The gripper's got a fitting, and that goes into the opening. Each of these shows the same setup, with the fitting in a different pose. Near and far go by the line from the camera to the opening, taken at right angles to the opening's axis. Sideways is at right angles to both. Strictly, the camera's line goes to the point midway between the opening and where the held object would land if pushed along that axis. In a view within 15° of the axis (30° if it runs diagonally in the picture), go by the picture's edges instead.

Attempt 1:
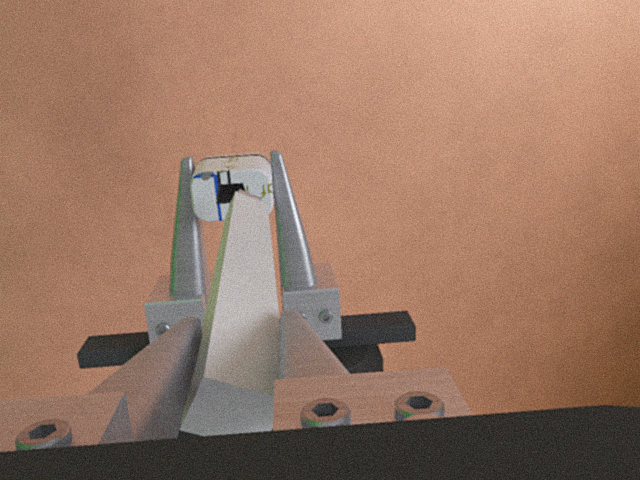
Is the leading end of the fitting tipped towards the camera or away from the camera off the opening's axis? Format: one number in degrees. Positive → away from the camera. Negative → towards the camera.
-3
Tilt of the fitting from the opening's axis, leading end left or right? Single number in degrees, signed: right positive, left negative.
-1

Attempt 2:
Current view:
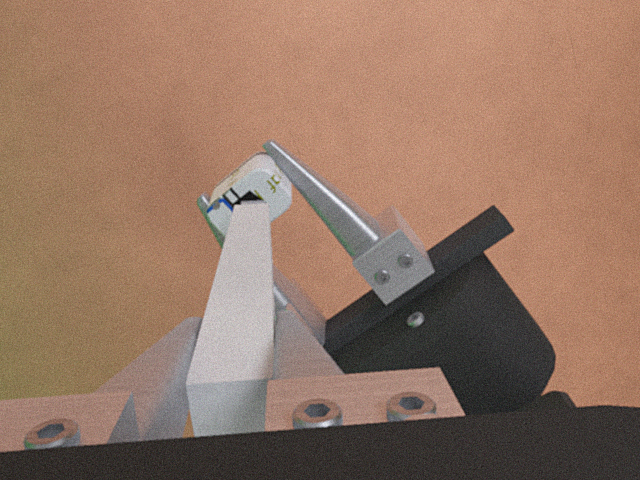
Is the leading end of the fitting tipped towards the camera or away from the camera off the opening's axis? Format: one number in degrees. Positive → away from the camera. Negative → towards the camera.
1
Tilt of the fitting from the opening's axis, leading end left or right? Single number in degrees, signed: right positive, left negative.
-1

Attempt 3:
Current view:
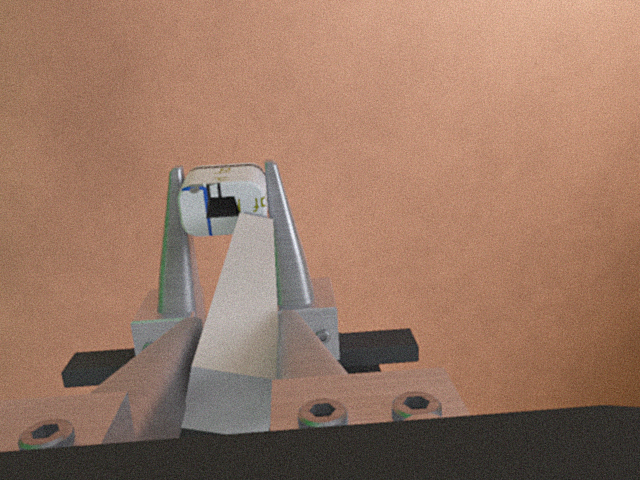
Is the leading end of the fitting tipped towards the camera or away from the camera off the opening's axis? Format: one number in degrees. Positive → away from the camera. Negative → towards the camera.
3
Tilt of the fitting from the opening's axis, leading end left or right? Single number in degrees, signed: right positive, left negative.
1

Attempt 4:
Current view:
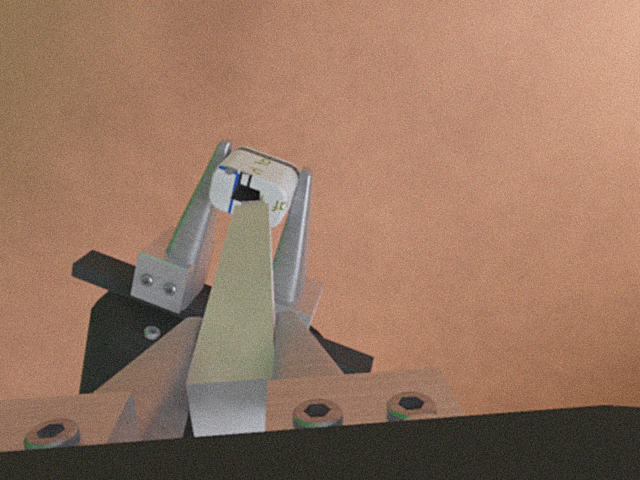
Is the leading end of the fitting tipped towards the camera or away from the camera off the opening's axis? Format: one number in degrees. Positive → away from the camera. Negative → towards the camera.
14
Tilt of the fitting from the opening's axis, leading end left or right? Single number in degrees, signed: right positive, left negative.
-11

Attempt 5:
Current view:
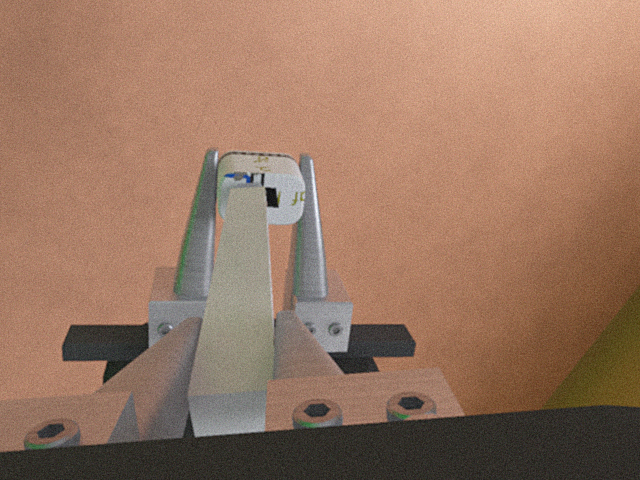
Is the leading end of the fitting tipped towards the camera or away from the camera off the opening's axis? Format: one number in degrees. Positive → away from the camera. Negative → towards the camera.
0
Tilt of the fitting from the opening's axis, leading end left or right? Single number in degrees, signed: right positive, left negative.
5
